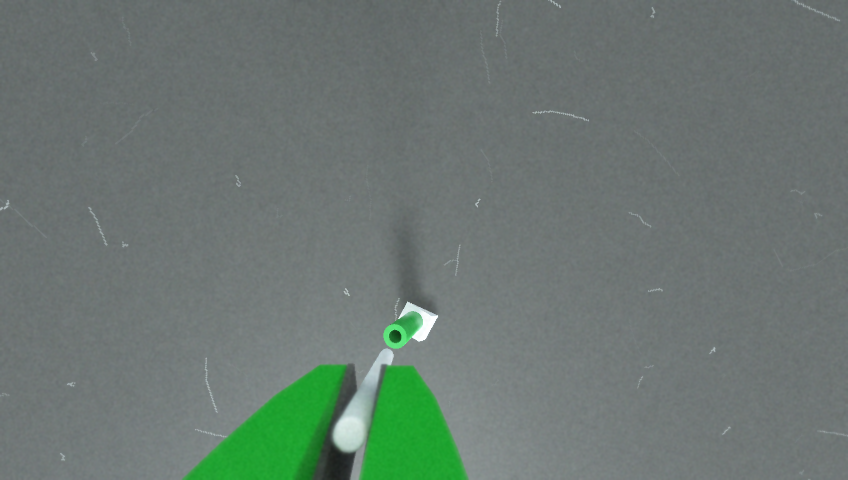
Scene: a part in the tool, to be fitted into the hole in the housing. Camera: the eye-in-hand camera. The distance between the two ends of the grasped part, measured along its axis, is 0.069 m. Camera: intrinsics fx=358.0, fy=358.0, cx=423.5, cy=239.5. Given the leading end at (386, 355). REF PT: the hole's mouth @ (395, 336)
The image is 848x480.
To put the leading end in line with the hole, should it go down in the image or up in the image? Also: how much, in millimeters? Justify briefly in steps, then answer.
Leading end at (386, 355), hole at (395, 336)
Gap along the axis ≈ 11.9 mm
Pushed straight in, it lands at (398, 344)
Its miss has a component of 8.3 px down in the image
Scale that way ≈ 2.78 px/mm
Offset = 8.3 / 2.78 = 3.0 mm
Answer: 3.0 mm up

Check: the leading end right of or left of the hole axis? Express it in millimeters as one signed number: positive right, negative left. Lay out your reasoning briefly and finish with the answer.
Leading end at (386, 355), hole at (395, 336)
Gap along the axis ≈ 11.9 mm
Pushed straight in, it lands at (398, 344)
Its miss has a component of 3.2 px right
Scale that way ≈ 2.66 px/mm
Offset = 3.2 / 2.66 = 1.2 mm
Answer: 1.2

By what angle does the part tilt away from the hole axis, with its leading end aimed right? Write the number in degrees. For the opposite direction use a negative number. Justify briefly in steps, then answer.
Leading end at (386, 355)
50 mm back along its center line: (367, 397)
If it were straight, that would be at (295, 439)
The difference has a component of 65.6 px right
At about 4.83 px/mm, that's 65.6 / 4.83 = 13.6 mm
Its back end leans asin(13.6 / 50) = 16° that way, so its leading end points left
Answer: -16

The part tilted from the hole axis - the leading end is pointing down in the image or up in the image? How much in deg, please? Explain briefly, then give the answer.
Leading end at (386, 355)
50 mm back along its center line: (367, 397)
If it were straight, that would be at (295, 439)
The difference has a component of 44.1 px up in the image
At about 5.26 px/mm, that's 44.1 / 5.26 = 8.4 mm
Its back end leans asin(8.4 / 50) = 10° that way, so its leading end points down in the image
Answer: 10° down

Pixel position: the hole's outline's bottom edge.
(395, 343)

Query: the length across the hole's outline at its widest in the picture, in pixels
13

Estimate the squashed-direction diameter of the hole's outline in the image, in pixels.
12

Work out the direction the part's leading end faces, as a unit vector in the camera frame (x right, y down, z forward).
[-0.03, 0.16, 0.99]

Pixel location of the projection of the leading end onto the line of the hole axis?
(383, 346)

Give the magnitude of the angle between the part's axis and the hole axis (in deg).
19
